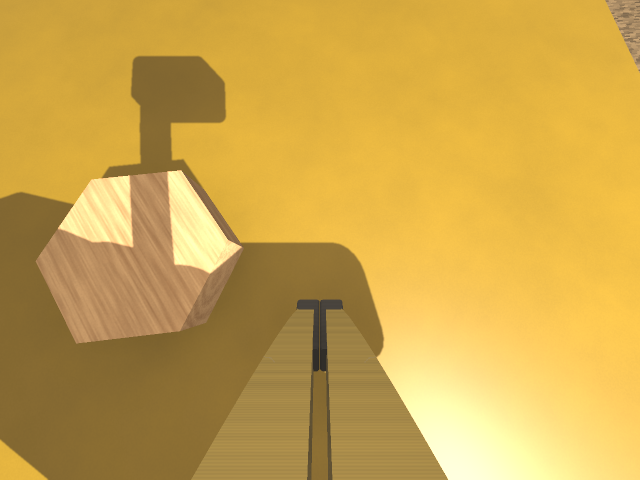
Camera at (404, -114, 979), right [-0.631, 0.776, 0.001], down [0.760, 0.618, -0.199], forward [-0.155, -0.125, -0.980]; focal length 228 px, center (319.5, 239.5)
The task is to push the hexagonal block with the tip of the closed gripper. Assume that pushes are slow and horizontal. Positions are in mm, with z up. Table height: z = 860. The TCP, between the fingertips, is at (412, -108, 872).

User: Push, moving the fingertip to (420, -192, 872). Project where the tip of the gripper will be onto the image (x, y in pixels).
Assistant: (175, 210)

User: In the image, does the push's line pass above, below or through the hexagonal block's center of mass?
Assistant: Above it

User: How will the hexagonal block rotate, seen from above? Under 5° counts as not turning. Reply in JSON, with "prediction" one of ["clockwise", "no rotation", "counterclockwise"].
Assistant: {"prediction": "counterclockwise"}

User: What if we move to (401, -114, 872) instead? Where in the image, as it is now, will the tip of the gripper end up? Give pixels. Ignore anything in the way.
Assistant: (325, 282)
